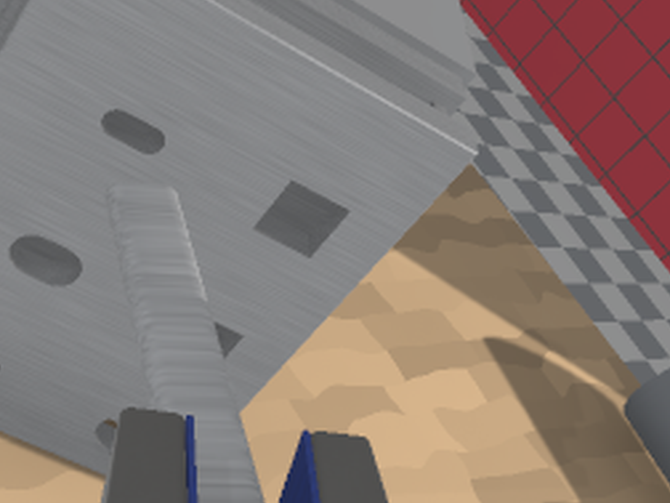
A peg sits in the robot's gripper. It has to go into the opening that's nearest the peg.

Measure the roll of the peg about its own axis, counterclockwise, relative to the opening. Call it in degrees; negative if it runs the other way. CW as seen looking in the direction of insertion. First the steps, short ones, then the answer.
Across its leading end, its midline runs from (105, 195) to (176, 200)
Matched to the opening, that would run from (109, 184) to (172, 210)
So it's rolled about 20° counterclockwise
So: 20
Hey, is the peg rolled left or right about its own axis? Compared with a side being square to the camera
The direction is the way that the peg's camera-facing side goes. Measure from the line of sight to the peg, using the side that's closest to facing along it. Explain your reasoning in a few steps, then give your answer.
Across its leading end, its midline runs from (105, 195) to (176, 200)
Square to the camera, that would run from (105, 206) to (176, 188)
So it's rolled about 21° right
So: right
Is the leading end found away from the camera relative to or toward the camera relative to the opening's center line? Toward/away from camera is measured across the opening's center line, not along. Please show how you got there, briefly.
Leading end at (141, 197), opening at (133, 132)
Gap along the axis ≈ 25.3 mm
Pushed straight in, it lands at (148, 113)
Its miss has a component of 20.7 px toward the camera
Scale that way ≈ 4.82 px/mm
Offset = 20.7 / 4.82 = 4.3 mm
So: toward
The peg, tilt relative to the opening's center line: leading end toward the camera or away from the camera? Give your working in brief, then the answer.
If it were straight, the peg would be seen about 36° from end-on
It's seen about 34° from end-on
Its tail end leans 36 - 34 = 2° toward the camera, so its leading end points away from the camera
So: away
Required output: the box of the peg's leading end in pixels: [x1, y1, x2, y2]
[104, 181, 177, 213]
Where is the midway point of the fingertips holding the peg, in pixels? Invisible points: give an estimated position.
(227, 490)
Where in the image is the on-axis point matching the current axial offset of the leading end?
(124, 217)
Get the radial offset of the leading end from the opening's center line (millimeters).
4.9 mm
